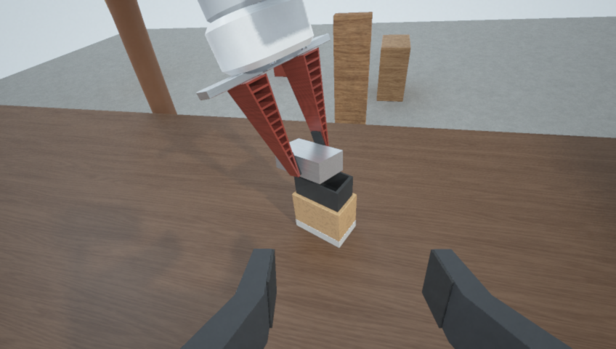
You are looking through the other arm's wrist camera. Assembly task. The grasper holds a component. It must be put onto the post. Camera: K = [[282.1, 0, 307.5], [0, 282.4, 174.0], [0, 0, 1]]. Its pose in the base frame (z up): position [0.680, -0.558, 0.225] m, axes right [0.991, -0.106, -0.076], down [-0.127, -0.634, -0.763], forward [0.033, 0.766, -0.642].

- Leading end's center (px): (308, 169)
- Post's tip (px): (323, 175)
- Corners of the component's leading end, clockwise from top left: (276, 167), (300, 156), (342, 170), (319, 184)
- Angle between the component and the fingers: 16 degrees
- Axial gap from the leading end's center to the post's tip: 7.5 mm
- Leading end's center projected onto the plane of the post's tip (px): (309, 174)
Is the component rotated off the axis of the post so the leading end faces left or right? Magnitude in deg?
1 degree left
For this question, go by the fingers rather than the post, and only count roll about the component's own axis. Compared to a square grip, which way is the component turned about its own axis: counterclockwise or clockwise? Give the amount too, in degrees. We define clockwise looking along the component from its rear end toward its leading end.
0 degrees
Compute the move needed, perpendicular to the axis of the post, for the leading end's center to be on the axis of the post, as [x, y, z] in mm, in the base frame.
[12.9, -4.0, 0.0]
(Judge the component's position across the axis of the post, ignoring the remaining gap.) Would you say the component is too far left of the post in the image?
Yes
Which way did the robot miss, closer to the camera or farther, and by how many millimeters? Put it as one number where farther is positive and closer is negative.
+3.0 mm
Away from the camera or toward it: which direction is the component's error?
Away from the camera.
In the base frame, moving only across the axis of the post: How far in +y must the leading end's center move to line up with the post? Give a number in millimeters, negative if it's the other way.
-4.0
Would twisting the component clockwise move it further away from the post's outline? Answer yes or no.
Yes
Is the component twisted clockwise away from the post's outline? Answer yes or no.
Yes
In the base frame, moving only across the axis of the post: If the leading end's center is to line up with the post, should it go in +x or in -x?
+x
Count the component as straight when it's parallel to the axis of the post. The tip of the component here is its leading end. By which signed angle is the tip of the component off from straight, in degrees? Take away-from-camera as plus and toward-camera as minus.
-13°
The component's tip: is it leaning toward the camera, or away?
toward
